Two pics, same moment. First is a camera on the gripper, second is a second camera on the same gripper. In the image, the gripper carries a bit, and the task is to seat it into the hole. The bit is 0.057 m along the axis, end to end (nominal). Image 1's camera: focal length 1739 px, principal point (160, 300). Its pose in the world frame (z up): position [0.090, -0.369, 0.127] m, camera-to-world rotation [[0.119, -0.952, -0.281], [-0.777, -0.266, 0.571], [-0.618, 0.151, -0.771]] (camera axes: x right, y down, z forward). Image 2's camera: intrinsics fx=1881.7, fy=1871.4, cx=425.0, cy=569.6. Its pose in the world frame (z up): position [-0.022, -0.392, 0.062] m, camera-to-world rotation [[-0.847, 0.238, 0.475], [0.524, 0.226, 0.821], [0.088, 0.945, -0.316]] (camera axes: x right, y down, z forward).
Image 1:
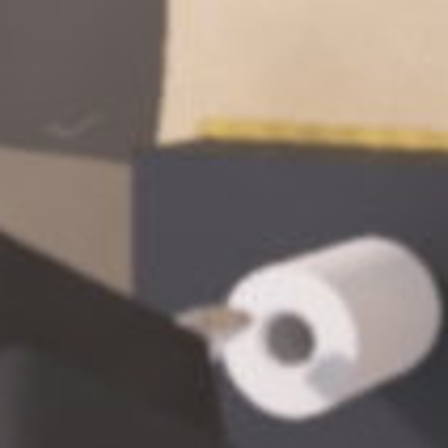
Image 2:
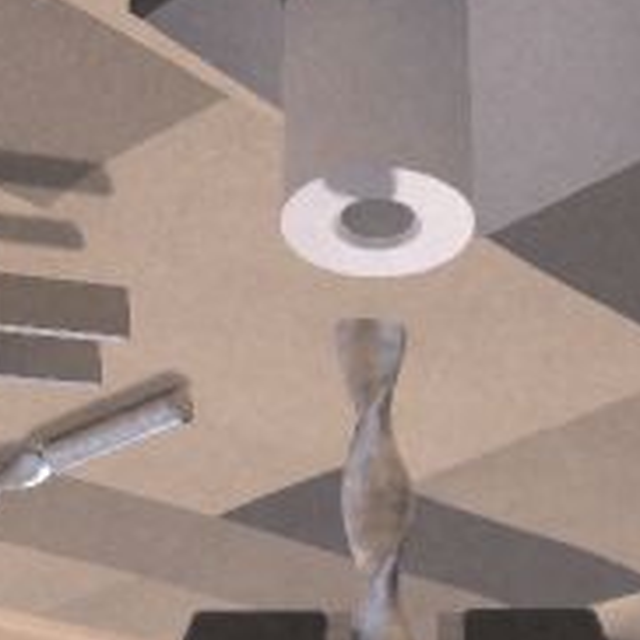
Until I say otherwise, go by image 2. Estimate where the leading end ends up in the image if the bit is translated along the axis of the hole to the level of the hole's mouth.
(370, 249)
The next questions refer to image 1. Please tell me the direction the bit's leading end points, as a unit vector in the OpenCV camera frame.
[0.54, -0.19, 0.82]
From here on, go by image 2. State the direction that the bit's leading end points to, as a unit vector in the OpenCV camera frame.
[-0.05, -0.92, 0.40]
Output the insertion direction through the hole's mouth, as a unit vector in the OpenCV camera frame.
[-0.01, -0.92, 0.40]
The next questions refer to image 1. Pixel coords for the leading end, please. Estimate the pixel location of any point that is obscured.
(233, 325)
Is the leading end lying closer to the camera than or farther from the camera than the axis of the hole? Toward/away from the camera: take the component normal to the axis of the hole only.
Farther
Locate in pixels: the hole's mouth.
(287, 342)
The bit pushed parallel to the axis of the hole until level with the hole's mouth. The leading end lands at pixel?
(268, 313)
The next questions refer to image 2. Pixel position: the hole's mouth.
(377, 224)
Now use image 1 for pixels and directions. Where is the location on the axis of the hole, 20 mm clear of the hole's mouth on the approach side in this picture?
(177, 385)
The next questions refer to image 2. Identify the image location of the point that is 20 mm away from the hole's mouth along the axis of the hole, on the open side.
(378, 466)
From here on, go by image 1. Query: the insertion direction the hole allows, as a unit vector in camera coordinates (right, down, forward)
[0.52, -0.16, 0.84]
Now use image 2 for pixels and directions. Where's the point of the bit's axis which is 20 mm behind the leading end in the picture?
(381, 574)
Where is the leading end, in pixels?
(370, 326)
